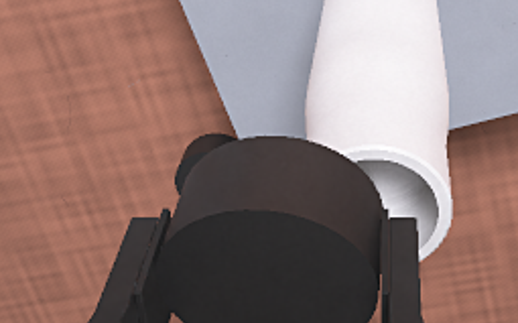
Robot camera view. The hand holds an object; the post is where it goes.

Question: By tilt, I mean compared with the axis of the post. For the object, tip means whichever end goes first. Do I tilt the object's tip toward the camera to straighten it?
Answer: No.
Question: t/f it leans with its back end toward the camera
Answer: false
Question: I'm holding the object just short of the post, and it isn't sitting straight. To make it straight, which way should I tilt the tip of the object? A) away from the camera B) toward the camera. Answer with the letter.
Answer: A
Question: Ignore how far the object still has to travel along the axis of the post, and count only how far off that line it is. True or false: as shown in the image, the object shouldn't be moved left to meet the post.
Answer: True
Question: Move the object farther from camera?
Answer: Yes
